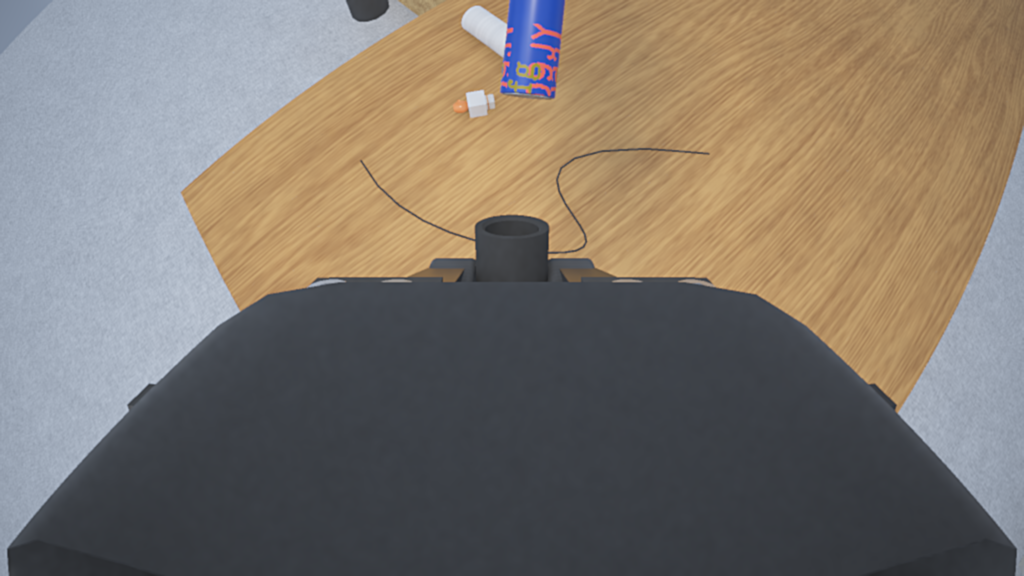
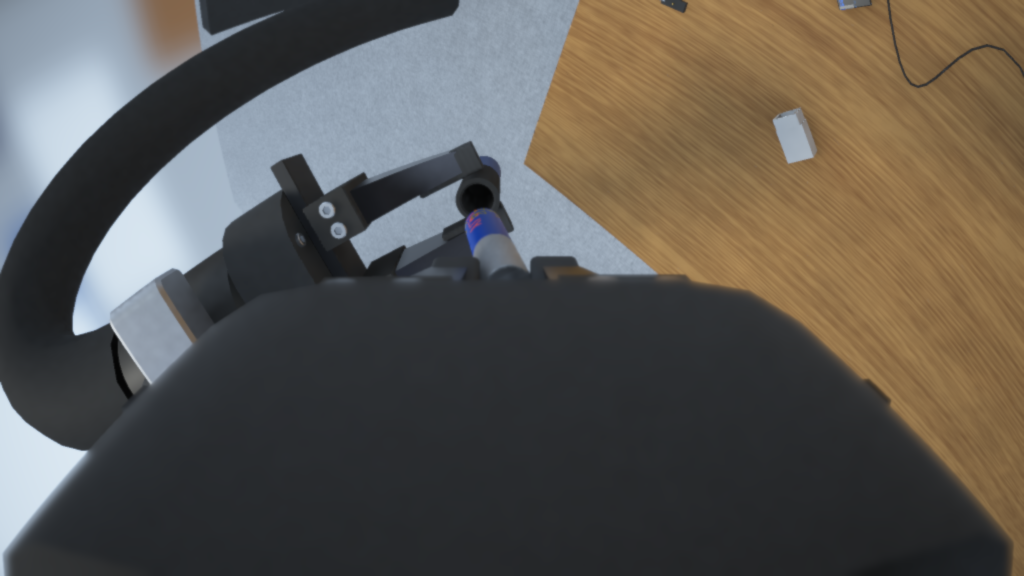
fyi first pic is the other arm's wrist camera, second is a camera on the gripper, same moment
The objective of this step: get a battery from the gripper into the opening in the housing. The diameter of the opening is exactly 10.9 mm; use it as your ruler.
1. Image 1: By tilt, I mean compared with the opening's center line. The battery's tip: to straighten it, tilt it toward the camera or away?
Away, by 8°.
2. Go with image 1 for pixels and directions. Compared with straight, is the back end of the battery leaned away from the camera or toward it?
Away from the camera
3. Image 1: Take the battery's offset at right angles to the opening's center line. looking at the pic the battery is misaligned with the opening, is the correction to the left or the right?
to the left
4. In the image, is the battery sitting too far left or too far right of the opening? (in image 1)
Right
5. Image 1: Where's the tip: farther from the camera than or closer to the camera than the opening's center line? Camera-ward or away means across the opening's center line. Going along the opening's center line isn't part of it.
Farther
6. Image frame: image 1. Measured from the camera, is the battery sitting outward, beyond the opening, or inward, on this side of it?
Outward
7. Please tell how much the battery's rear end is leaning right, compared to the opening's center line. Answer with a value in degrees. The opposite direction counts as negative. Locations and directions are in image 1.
+6
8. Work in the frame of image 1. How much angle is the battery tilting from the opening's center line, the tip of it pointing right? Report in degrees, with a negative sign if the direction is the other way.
-6
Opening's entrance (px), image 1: (512, 225)
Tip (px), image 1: (527, 96)
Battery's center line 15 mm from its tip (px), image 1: (535, 21)
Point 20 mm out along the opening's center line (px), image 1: (512, 126)
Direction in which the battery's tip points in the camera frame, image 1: [-0.10, 0.94, 0.31]
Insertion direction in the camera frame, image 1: [0.00, 0.90, 0.44]
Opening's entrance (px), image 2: (477, 199)
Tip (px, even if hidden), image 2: (483, 225)
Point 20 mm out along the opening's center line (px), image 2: (474, 214)
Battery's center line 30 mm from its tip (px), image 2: (498, 263)
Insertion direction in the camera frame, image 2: [-0.02, -0.39, 0.92]
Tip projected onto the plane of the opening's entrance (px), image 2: (486, 205)
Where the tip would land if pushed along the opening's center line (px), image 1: (526, 223)
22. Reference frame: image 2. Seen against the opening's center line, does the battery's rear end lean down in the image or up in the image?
Down
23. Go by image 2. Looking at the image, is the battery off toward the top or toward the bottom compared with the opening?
It's off toward the bottom of the image.
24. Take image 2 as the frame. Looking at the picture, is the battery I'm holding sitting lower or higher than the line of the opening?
lower
